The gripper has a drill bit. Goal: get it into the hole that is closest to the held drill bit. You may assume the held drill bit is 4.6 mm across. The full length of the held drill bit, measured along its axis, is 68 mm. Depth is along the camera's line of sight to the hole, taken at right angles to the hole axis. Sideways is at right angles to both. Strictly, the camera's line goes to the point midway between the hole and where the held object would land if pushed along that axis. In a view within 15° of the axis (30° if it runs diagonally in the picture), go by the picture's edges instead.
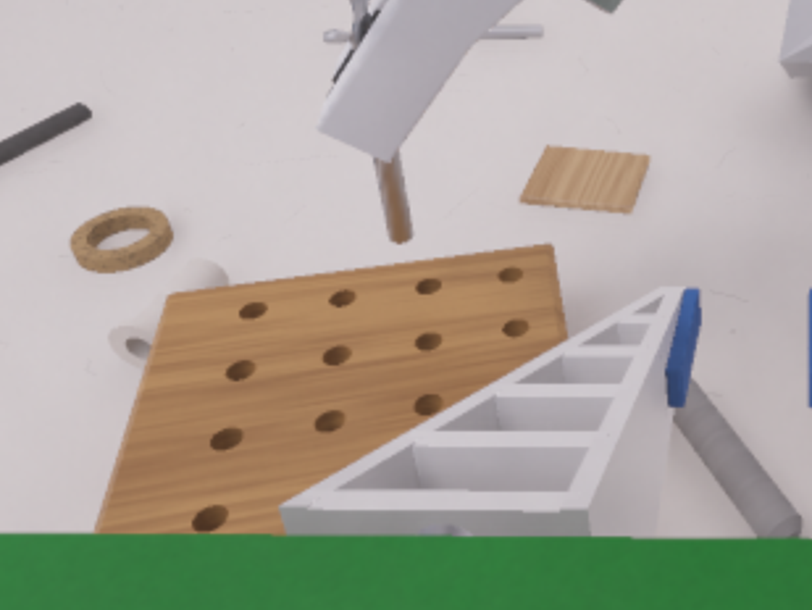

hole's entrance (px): (428,286)
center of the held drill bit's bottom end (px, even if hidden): (401,236)
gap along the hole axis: 13 mm
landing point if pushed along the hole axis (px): (412,286)
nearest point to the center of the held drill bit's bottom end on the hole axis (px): (418,236)
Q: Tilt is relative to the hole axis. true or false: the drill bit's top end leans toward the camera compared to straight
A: true
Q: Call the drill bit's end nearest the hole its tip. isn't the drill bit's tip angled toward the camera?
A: no
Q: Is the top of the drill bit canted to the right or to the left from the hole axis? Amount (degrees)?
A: right, 1°
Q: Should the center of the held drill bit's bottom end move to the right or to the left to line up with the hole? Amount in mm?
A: right, 3 mm
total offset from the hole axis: 3 mm
